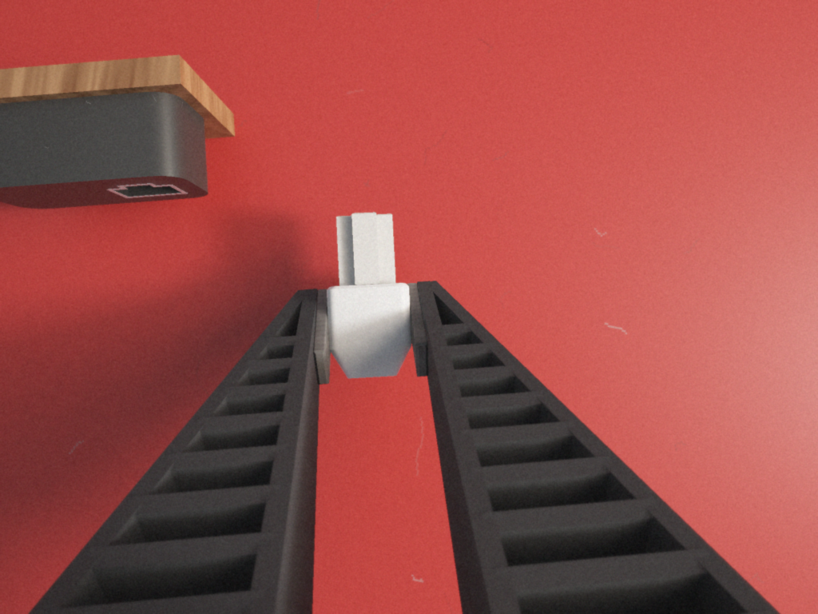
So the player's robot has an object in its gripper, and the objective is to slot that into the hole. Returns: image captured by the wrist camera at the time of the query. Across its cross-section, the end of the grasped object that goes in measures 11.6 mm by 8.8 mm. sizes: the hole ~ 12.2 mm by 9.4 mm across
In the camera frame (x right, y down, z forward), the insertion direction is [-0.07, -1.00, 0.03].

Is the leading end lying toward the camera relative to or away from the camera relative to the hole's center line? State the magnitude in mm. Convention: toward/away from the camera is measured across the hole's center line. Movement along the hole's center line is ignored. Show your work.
Leading end at (364, 217), hole at (148, 191)
Gap along the axis ≈ 9.2 mm
Pushed straight in, it lands at (361, 175)
Its miss has a component of 13.1 px toward the camera
Scale that way ≈ 1.09 px/mm
Offset = 13.1 / 1.09 = 12.0 mm
Answer: 12.0 mm toward
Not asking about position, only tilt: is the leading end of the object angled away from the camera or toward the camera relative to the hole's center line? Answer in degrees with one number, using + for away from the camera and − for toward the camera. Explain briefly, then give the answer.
If it were straight, the object would be seen about 80° from end-on
It's seen about 79° from end-on
Its rear end leans 80 - 79 = 1° toward the camera, so its leading end points away from the camera
Answer: +1
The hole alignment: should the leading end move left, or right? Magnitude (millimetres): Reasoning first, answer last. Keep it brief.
Leading end at (364, 217), hole at (148, 191)
Gap along the axis ≈ 9.2 mm
Pushed straight in, it lands at (361, 175)
Its miss has a component of 214.2 px right
Scale that way ≈ 4.77 px/mm
Offset = 214.2 / 4.77 = 44.9 mm
Answer: 44.9 mm left
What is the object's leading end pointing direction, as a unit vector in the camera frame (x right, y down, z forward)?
[-0.05, -1.00, 0.06]
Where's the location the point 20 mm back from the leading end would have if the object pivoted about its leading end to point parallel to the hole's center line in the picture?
(370, 311)
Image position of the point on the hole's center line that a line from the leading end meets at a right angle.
(150, 233)
